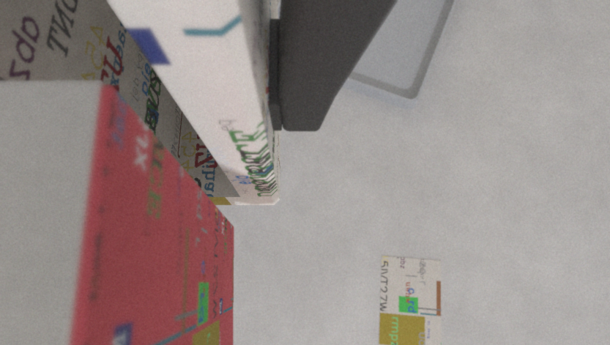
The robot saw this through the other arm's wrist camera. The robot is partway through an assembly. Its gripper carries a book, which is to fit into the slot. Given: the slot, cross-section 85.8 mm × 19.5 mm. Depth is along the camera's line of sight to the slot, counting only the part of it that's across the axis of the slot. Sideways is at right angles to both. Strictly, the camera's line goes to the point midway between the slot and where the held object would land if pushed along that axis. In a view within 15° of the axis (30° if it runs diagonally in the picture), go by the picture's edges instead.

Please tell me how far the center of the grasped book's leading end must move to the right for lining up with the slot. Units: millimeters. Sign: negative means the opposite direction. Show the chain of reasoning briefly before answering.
Leading end at [161, 194], slot at [156, 148]
Gap along the axis ≈ 8.4 mm
Pushed straight in, it lands at [165, 154]
Its miss has a component of 9.9 px to the right
Scale that way ≈ 5.5 px/mm
Offset = 9.9 / 5.5 = 1.8 mm
Answer: -1.8

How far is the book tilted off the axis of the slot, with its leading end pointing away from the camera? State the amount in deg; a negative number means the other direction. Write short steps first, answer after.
If it were straight, the book would be seen about 78° from end-on
It's seen about 77° from end-on
Its back end leans 78 - 77 = 1° nearer to the camera, so its leading end points further from the camera
Answer: 1

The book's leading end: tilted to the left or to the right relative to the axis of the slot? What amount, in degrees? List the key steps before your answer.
Leading end at [161, 194]
20 mm back along its center line: [154, 303]
If it were straight, that would be at [150, 303]
The difference has a component of 4.4 px to the right
At about 6.03 px/mm, that's 4.4 / 6.03 = 0.7 mm
Its back end leans asin(0.7 / 20) = 2° that way, so its leading end points to the left
Answer: left, 2°

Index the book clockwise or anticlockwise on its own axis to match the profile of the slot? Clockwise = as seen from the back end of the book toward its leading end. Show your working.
Across its leading end, its midline runs from [117, 196] to [204, 193]
Matched to the slot, that would run from [118, 196] to [204, 193]
So it's rolled about 2° clockwise
Answer: anticlockwise

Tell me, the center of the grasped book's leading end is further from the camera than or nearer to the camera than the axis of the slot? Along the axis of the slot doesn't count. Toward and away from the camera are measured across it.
further

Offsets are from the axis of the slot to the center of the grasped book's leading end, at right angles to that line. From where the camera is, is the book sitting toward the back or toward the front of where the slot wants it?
back
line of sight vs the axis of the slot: 71°
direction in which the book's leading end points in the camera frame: [-0.05, -0.96, 0.28]
